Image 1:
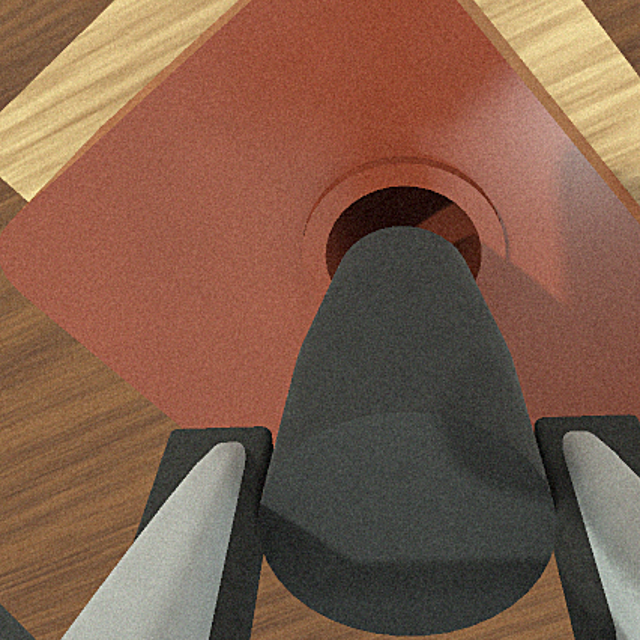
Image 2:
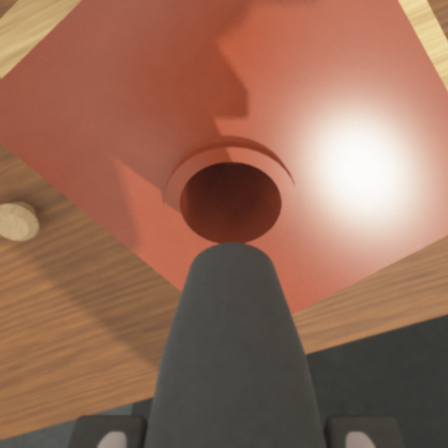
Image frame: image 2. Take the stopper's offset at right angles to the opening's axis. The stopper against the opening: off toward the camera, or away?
away
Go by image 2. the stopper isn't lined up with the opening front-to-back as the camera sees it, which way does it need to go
forward, toward the camera
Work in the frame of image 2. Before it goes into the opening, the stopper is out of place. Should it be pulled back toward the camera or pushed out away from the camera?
Pulled back
